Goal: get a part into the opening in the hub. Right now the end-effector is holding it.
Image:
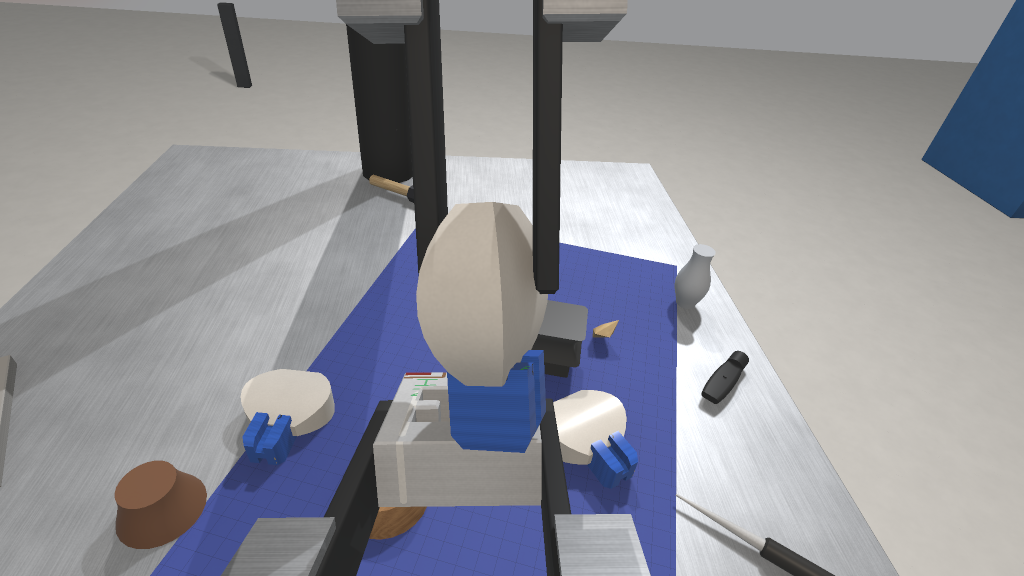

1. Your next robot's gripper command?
Swing the part's back end 9° nearer to the camera, pivoting on its tip. Turn it 14° anticlockwise, as seen from its back end. Move the part 0.0124 m to the left and 0.0244 m further from the camera. Then guide it straight in.
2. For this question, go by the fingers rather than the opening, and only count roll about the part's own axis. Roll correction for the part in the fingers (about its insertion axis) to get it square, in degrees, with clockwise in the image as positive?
-14°
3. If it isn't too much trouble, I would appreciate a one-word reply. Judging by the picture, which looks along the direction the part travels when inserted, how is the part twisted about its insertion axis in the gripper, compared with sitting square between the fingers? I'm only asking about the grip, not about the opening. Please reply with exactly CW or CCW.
CW
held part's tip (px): (501, 438)
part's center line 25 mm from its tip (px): (496, 333)
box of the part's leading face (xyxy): [465, 426, 536, 452]
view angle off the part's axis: 68°
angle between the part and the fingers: 10°
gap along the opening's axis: 0.0028 m
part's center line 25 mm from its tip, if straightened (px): (500, 338)
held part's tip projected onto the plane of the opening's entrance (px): (502, 449)
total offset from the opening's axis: 0.0274 m
